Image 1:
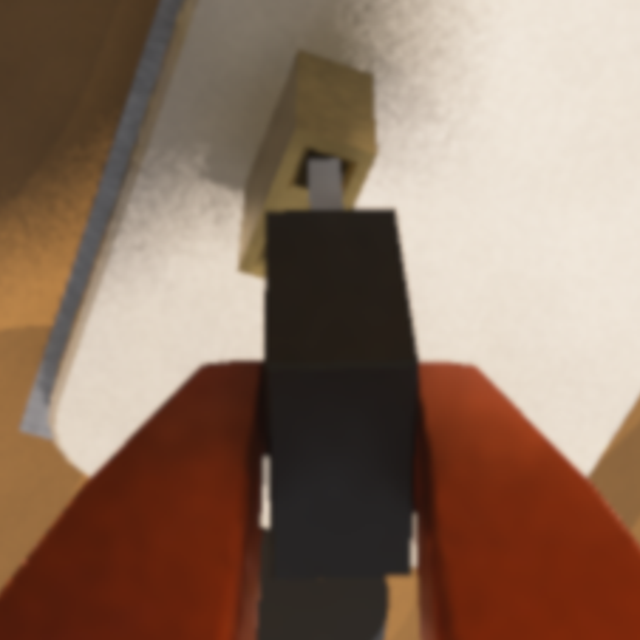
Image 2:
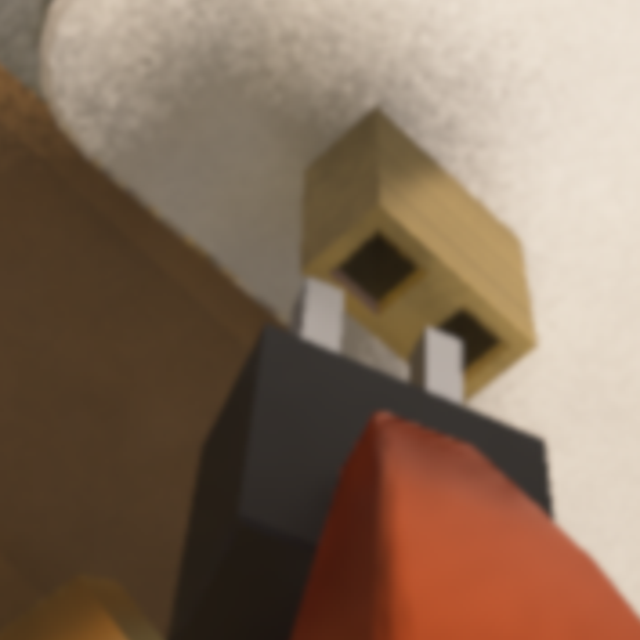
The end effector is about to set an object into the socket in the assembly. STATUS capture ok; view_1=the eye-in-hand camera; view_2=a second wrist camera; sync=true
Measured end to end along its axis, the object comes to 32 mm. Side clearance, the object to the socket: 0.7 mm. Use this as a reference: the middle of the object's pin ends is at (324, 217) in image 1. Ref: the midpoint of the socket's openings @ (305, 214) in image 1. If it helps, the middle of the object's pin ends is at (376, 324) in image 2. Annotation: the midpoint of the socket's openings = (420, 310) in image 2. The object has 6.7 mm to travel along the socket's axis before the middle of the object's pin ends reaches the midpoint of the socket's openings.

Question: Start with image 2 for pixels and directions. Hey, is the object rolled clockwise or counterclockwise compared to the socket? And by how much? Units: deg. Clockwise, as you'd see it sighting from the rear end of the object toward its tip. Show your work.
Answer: Across its tip, its midline runs from (300, 291) to (451, 355)
Matched to the socket, that would run from (317, 270) to (434, 376)
So it's rolled about 20° counterclockwise
Answer: 20 degrees counterclockwise
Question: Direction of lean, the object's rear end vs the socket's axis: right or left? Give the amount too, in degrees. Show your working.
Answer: Tip at (376, 324)
10 mm back along its center line: (373, 409)
If it were straight, that would be at (379, 417)
The difference has a component of 5.2 px left
At about 17.41 px/mm, that's 5.2 / 17.41 = 0.3 mm
Its rear end leans asin(0.3 / 10) = 2° that way, so its tip points right
Answer: 2 degrees left
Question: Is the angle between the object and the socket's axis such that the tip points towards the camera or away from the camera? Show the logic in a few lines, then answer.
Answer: If it were straight, the object would be seen about 32° from end-on
It's seen about 29° from end-on
Its rear end leans 32 - 29 = 3° towards the camera, so its tip points away from the camera
Answer: Away
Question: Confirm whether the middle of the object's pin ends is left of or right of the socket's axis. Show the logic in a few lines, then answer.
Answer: Tip at (376, 324), socket at (420, 310)
Gap along the axis ≈ 6.7 mm
Pushed straight in, it lands at (375, 268)
Its miss has a component of 43.3 px left
Scale that way ≈ 15.3 px/mm
Offset = 43.3 / 15.3 = 2.8 mm
Answer: Left
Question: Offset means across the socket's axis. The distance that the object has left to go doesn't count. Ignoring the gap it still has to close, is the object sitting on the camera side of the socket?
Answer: Yes
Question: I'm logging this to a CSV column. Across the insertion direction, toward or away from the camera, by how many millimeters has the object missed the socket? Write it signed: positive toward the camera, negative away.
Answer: 3.3
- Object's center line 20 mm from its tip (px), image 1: (333, 365)
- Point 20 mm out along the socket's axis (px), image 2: (432, 496)
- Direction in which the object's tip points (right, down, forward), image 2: [0.06, -0.52, 0.86]
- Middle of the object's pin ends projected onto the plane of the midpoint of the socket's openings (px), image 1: (324, 173)
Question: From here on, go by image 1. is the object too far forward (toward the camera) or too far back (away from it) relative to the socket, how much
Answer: too far forward, 4.1 mm
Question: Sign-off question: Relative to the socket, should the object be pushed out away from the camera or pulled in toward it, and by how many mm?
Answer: Out away from the camera, 4.1 mm
